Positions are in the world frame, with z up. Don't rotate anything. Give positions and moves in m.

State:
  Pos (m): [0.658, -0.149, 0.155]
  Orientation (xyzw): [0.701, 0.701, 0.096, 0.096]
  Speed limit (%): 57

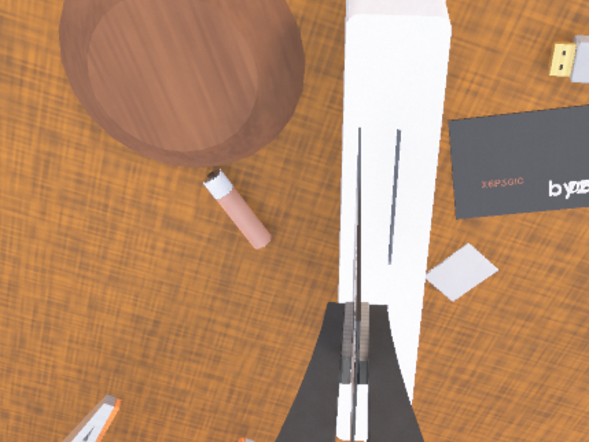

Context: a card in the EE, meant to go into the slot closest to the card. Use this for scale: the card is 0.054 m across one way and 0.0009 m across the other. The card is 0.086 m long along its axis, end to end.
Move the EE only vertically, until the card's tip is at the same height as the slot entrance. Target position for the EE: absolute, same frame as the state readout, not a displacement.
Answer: [0.658, -0.149, 0.144]
